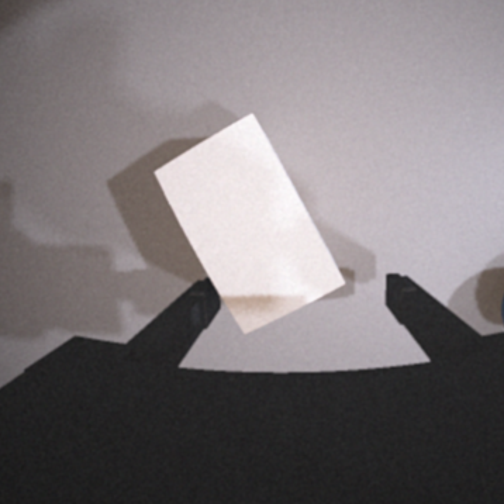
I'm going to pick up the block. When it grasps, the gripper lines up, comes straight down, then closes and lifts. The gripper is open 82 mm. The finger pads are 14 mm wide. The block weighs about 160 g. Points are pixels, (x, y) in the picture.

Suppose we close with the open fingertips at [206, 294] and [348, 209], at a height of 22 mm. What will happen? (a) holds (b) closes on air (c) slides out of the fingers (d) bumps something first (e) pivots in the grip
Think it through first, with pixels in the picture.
Way in: clear.
The fingers overlap it by 29 mm from their tips.
Width at the pads: 46 mm
Once gripped, the pads press on it head-on.
Weight: about 160 g
Center of mass: [255, 221], 18 mm horizontally from the middle of where it's gripped
The pads can hold that.
Answer: a
